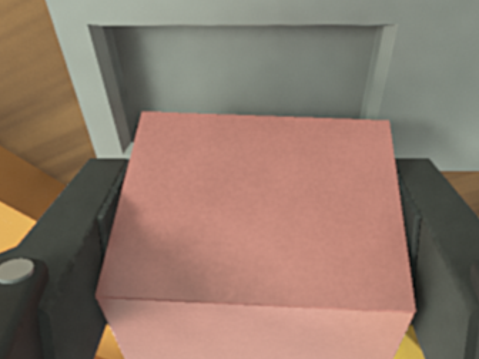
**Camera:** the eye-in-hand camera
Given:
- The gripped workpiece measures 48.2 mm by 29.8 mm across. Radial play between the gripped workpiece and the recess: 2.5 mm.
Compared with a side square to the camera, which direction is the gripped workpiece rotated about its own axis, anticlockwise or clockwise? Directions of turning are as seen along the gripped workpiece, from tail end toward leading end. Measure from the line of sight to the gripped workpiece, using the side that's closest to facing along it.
anticlockwise
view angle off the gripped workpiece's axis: 53 degrees
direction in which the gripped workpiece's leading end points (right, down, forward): [0.05, -0.72, 0.69]
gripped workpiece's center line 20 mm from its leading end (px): (259, 245)
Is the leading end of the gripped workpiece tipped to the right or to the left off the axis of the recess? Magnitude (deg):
right, 3 degrees
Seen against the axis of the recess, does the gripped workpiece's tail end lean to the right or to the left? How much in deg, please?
left, 3 degrees
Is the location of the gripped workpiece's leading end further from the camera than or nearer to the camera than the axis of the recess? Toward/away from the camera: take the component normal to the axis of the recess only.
further
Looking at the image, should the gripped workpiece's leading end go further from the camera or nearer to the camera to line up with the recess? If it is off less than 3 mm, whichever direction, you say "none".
nearer
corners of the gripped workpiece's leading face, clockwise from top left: (142, 110), (389, 119), (368, 204), (160, 195)
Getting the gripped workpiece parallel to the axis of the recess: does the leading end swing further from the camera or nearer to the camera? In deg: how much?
0 degrees
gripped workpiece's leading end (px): (264, 161)
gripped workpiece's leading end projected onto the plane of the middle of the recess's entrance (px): (264, 134)
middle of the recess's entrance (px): (244, 96)
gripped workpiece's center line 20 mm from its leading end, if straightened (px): (264, 245)
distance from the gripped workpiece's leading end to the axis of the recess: 13 mm
